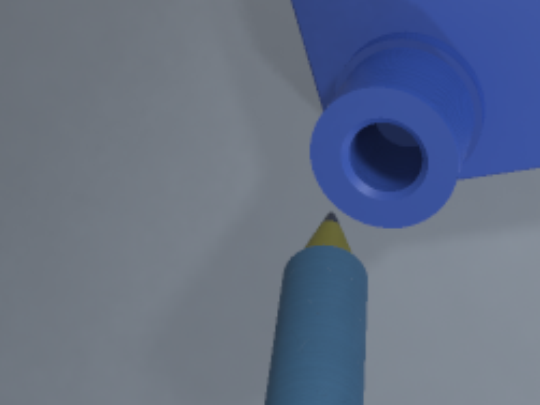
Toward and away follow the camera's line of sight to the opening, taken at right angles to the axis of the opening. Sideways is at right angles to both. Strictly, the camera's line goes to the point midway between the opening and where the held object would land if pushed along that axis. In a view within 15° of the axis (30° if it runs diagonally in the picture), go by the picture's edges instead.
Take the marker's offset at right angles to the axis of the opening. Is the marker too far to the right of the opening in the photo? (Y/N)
N

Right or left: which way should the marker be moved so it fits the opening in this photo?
right

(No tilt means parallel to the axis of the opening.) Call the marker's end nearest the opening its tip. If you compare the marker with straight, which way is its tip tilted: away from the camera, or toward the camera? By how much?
Toward the camera, 2 degrees

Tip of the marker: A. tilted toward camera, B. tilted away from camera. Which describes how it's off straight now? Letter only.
A

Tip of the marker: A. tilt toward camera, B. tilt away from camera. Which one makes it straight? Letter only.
B

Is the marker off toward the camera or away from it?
toward

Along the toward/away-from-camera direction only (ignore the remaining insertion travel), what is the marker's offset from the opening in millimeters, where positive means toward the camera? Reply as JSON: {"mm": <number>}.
{"mm": 1}

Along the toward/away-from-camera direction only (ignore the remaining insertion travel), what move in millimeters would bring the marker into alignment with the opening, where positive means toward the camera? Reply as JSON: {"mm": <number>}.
{"mm": -1}

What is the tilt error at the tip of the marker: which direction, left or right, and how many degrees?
Left, 11°

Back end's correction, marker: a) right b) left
b

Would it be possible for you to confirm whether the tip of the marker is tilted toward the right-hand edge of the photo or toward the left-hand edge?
It is tilted toward the left-hand edge.
